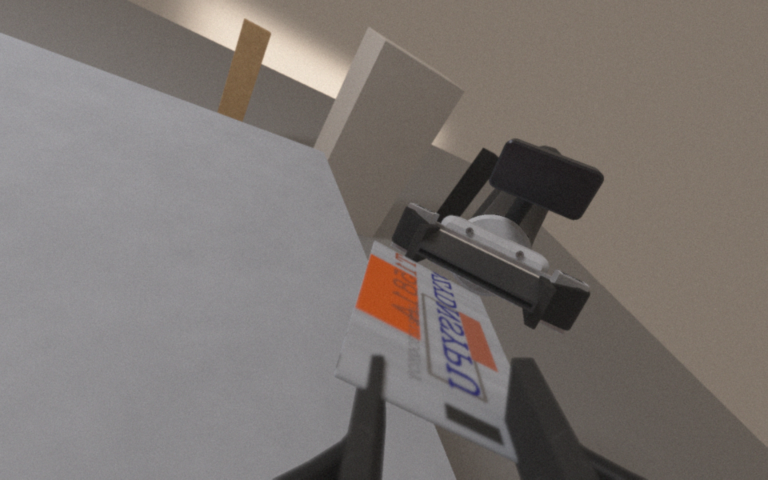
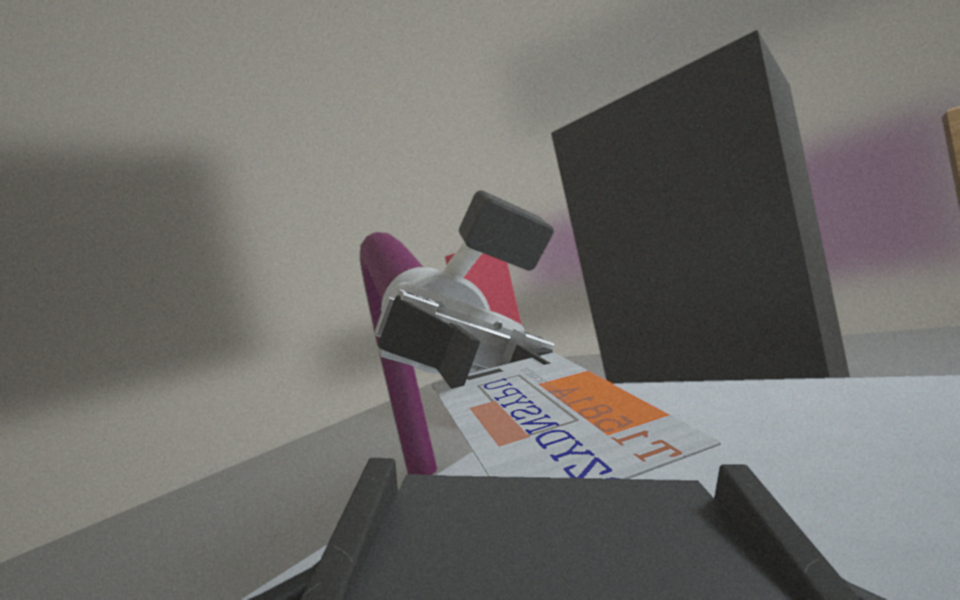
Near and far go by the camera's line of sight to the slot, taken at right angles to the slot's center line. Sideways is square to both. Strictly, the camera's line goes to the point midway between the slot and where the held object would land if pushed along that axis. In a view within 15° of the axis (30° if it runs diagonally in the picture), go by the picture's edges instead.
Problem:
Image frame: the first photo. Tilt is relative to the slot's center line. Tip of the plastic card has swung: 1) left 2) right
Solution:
1

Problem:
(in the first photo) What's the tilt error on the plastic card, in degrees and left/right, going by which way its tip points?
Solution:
21.0° left

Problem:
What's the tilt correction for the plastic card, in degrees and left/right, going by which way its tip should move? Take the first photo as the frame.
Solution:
21.0° right

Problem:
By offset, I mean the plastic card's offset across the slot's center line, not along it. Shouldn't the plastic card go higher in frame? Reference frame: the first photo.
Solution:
No

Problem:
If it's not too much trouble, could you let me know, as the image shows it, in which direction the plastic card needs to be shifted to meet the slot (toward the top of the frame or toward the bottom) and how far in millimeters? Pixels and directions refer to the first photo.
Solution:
Toward the bottom of the frame, 4.1 mm

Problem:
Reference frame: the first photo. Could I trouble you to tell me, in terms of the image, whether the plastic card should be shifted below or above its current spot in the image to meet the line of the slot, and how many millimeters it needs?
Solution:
Below, 4.1 mm

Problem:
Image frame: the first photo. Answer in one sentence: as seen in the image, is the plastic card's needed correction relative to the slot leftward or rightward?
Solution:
Its needed correction is rightward.

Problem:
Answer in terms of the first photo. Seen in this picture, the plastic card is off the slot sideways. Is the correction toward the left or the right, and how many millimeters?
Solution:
Toward the right, 18.0 mm

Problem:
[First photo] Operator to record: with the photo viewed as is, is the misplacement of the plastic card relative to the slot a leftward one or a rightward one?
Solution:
Leftward

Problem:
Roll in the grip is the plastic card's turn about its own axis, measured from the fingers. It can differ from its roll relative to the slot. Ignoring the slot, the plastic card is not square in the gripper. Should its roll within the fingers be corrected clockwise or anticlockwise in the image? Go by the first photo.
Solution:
Anticlockwise

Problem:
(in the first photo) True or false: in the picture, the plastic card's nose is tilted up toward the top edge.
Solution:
True

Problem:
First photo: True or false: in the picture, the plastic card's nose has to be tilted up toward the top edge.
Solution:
False

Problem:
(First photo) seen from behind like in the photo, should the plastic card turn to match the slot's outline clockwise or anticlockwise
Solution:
anticlockwise

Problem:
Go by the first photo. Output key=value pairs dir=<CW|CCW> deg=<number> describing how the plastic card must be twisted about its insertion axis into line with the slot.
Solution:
dir=CCW deg=8.7

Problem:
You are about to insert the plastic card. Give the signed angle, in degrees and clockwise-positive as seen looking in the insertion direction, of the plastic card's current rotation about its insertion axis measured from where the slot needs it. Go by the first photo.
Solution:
+8.7°
